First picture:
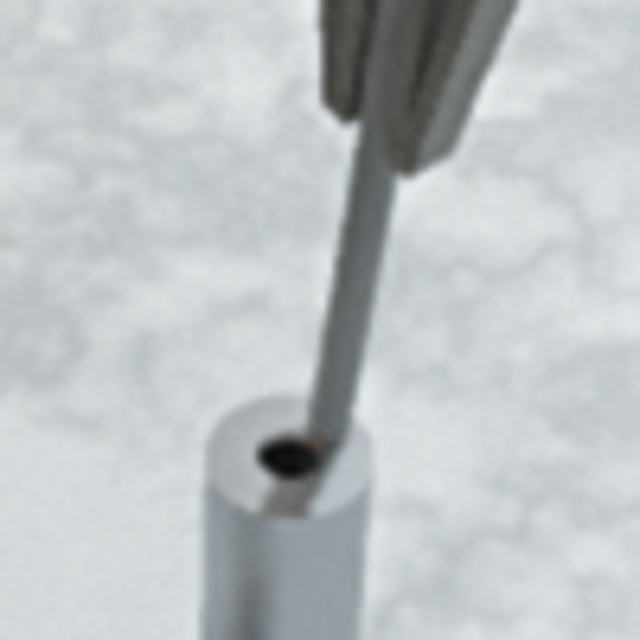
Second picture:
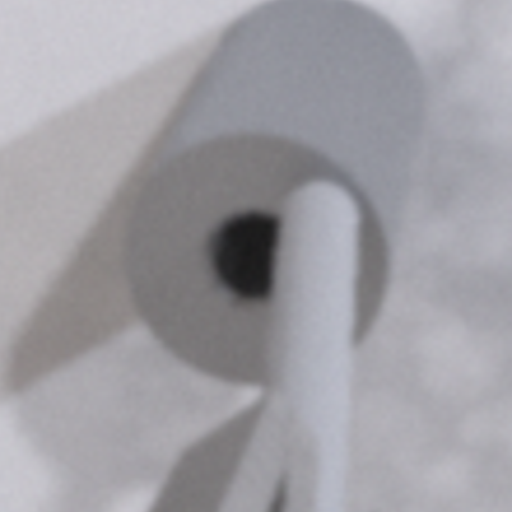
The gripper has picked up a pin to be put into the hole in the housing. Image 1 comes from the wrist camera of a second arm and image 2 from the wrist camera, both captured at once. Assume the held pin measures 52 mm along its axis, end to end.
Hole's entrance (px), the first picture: [289, 454]
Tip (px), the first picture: [328, 424]
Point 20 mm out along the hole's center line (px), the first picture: [299, 275]
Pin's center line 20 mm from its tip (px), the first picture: [360, 252]
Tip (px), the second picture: [319, 215]
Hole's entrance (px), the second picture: [255, 261]
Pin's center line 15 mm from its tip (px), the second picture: [310, 333]
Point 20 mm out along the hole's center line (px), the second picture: [201, 408]
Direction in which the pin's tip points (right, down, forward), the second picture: [0.03, -0.24, 0.97]
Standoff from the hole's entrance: 0.3 mm
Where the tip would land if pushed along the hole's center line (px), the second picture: [320, 213]
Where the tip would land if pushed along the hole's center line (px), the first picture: [328, 427]

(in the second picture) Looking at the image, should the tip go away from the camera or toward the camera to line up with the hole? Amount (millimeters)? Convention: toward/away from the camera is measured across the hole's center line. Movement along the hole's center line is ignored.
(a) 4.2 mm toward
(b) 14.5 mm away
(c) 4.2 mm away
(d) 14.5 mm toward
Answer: c

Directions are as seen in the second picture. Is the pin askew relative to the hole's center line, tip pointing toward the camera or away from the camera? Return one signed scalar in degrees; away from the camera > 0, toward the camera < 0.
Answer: -2

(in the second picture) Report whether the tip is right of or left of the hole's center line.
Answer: Right

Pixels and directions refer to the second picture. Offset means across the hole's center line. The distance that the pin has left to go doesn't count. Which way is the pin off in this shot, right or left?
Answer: It's off to the right.

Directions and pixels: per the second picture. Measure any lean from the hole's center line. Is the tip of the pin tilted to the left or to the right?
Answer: The tip is tilted to the left.

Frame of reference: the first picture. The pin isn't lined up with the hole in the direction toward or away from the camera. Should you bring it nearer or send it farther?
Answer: Nearer
